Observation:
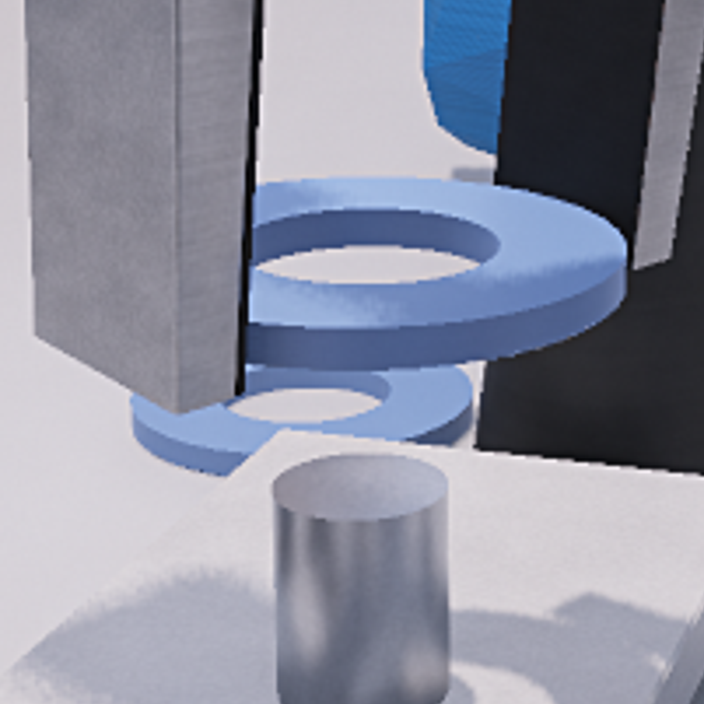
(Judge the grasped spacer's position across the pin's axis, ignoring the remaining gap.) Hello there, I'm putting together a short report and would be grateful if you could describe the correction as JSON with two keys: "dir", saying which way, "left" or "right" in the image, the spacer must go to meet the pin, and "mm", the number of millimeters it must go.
{"dir": "left", "mm": 1.4}
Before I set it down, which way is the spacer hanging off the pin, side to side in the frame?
Right
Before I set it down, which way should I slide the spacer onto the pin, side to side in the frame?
Left
